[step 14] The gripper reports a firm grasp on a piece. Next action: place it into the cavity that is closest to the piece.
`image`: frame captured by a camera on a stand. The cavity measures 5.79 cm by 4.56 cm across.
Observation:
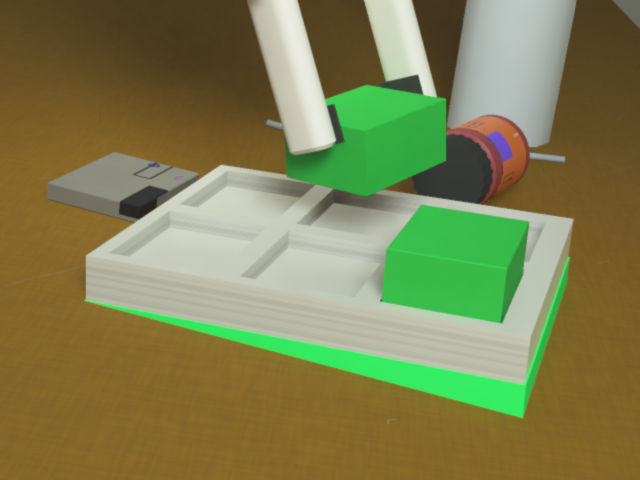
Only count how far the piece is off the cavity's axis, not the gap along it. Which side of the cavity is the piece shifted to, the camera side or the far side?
The camera side, 7.6 mm.
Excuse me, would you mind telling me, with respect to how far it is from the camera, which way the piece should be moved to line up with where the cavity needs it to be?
Farther from the camera
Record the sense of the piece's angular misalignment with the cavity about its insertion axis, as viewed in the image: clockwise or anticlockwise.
clockwise
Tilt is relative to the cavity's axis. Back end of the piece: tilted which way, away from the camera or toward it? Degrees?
Toward the camera, 2°
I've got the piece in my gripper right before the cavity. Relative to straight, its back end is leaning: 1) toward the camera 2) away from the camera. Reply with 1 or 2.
1
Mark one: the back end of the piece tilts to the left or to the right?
left
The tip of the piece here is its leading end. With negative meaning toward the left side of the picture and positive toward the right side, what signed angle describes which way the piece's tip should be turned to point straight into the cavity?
-6°
